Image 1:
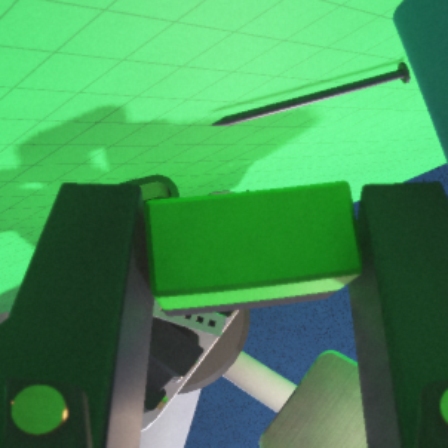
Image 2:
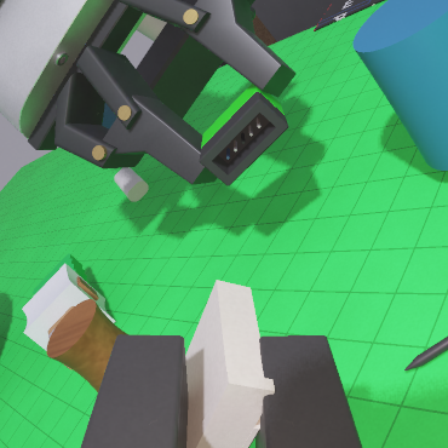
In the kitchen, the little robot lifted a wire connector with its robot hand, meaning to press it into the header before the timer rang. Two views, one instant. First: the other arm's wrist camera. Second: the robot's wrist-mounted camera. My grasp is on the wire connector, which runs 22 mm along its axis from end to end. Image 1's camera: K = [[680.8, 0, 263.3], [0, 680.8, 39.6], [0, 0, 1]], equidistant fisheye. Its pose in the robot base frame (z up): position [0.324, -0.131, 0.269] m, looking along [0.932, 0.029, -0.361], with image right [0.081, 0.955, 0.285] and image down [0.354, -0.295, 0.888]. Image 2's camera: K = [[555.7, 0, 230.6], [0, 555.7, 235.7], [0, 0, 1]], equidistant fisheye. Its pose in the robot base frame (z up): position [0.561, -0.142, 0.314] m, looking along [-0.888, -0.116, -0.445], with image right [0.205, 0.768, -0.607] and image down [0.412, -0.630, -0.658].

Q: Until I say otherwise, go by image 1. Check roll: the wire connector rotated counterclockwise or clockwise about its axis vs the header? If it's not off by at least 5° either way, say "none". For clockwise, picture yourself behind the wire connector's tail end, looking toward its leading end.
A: Counterclockwise

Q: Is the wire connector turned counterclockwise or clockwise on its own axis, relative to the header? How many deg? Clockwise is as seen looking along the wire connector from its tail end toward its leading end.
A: Counterclockwise, 24°

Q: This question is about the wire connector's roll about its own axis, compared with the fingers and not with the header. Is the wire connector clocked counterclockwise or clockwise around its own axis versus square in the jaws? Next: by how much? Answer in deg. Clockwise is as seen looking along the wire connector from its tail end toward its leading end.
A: Clockwise, 19°

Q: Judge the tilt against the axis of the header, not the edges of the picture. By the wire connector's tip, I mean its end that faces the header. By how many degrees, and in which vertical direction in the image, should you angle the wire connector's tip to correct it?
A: 6° up

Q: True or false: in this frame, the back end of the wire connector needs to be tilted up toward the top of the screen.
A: False
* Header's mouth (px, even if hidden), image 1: [243, 271]
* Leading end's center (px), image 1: [187, 315]
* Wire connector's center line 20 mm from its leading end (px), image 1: [189, 314]
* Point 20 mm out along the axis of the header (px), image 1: [237, 289]
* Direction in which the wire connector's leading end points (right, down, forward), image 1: [0.08, -0.38, -0.92]
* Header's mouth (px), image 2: [243, 144]
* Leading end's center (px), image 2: [214, 326]
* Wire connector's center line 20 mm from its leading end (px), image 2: [224, 422]
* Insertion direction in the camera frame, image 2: [0.00, -0.47, 0.88]
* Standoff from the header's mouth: 68 mm
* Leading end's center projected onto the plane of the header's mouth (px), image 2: [220, 171]
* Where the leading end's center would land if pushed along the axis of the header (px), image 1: [174, 273]
